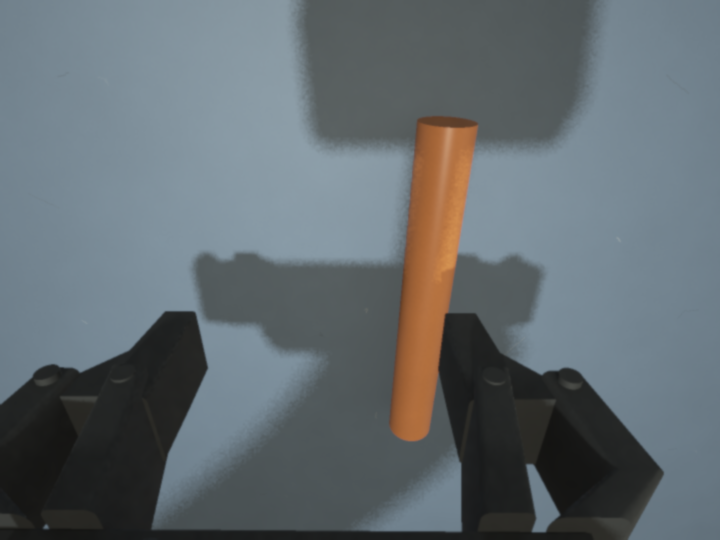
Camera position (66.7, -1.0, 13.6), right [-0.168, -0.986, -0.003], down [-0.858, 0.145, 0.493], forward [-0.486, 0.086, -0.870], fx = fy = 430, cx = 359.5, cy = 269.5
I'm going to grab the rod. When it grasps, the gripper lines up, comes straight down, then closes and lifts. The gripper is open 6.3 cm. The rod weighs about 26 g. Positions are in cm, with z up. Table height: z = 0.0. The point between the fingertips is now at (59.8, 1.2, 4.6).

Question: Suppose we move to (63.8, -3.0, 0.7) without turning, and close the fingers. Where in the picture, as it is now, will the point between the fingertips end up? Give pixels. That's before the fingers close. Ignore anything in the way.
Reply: (445, 130)

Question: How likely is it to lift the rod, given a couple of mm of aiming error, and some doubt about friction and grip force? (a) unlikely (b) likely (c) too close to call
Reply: b
